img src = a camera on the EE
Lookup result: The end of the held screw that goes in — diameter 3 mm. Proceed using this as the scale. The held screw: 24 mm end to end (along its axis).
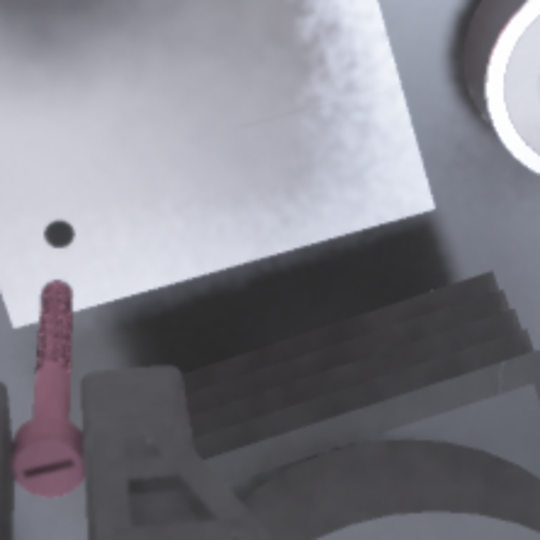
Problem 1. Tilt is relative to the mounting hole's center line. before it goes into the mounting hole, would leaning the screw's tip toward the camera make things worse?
yes

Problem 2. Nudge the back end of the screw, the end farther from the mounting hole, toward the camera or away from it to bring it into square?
Toward the camera

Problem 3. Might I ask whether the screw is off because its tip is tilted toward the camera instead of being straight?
Yes

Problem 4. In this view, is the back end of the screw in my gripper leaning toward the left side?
Yes

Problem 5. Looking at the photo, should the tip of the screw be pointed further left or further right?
It should be pointed further left.

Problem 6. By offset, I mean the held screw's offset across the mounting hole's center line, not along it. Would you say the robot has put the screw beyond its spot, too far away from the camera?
No

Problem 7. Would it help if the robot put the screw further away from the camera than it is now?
Yes

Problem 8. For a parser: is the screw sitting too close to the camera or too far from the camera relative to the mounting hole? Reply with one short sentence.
It is too close to the camera.
